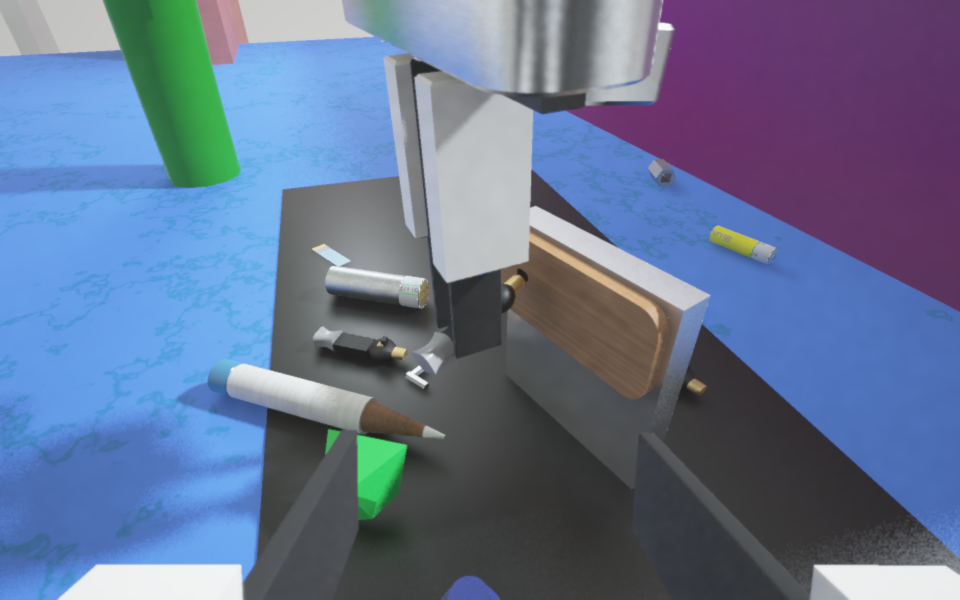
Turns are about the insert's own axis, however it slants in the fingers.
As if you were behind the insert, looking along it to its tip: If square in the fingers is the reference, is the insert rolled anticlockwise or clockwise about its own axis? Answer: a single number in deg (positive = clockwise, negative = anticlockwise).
-21
